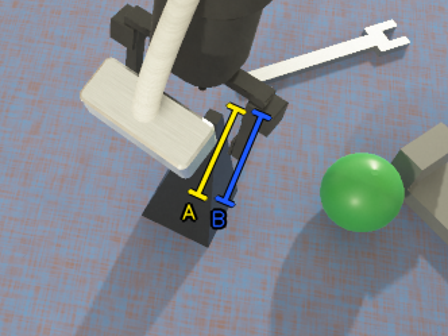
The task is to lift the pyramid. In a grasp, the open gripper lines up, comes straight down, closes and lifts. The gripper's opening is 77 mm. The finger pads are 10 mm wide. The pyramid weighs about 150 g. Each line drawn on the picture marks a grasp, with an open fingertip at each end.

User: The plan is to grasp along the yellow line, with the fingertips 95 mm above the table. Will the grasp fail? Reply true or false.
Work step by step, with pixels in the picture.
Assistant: Open fingertips: (197, 194) and (236, 108)
Way in: clear.
The fingers overlap it by 25 mm from their tips.
Width at the pads: 20 mm
Once gripped, the pads press on it about 10° from head-on.
Weight: about 150 g
Center of mass: (195, 180), 7 mm horizontally from the middle of where it's gripped
The pads can hold that.
Answer: false
